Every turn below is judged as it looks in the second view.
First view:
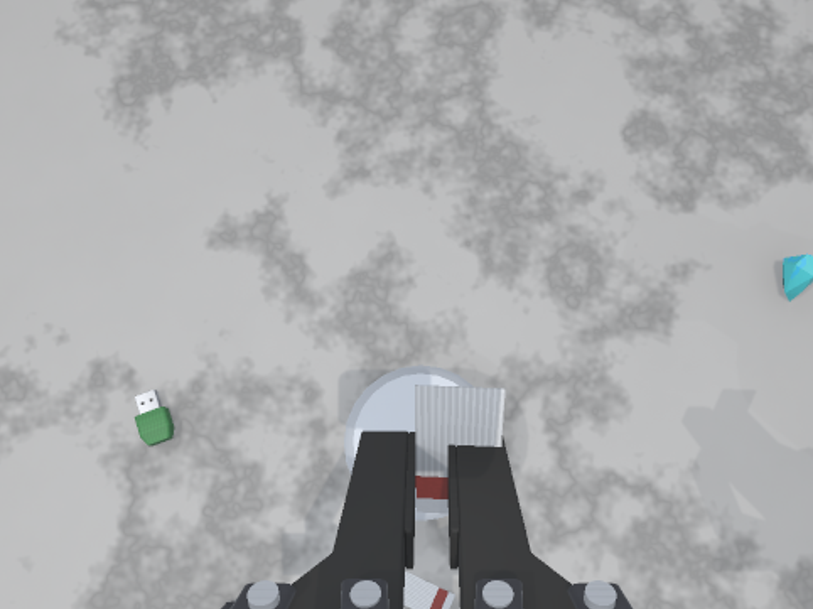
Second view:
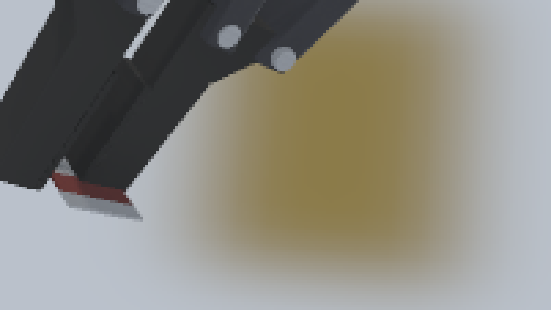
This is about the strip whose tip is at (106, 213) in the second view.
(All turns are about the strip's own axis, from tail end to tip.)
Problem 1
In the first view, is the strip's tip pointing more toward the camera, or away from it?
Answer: away
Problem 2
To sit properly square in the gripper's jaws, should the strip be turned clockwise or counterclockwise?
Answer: clockwise
